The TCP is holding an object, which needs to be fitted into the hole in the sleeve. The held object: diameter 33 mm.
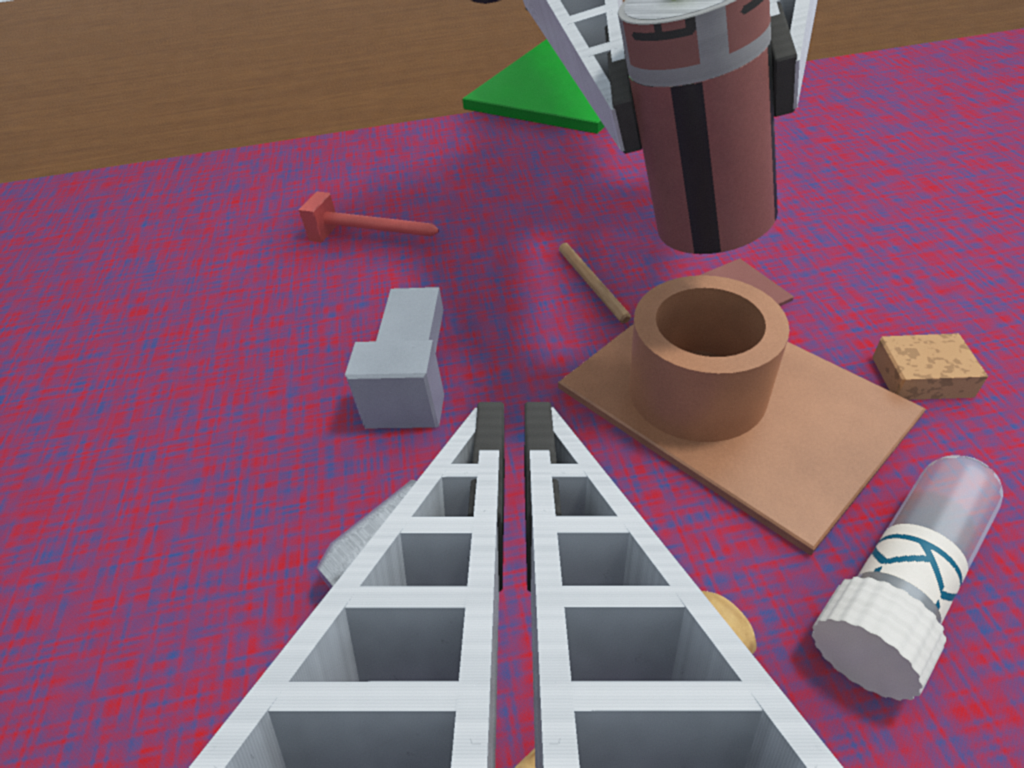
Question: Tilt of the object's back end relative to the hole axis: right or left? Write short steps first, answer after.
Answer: Bottom at (715,220)
50 mm back along its center line: (695,40)
If it were straight, that would be at (747,31)
The difference has a component of 50.2 px left
At about 4.42 px/mm, that's 50.2 / 4.42 = 11.4 mm
Its back end leans asin(11.4 / 50) = 13° that way, so its bottom points right
Final answer: Left
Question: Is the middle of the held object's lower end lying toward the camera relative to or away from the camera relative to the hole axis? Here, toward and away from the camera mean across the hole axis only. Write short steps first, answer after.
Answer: Bottom at (715,220), hole at (709,320)
Gap along the axis ≈ 32.6 mm
Pushed straight in, it lands at (700,308)
Its miss has a component of 10.7 px away from the camera
Scale that way ≈ 2.0 px/mm
Offset = 10.7 / 2.0 = 5.4 mm
Final answer: Away
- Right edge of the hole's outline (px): (765,328)
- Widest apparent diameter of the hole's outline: 110 px
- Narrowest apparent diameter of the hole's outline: 68 px
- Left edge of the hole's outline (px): (656,313)
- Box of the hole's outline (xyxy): [655, 287, 765, 357]
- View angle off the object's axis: 57°
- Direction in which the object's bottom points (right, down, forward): [0.30, 0.68, 0.66]
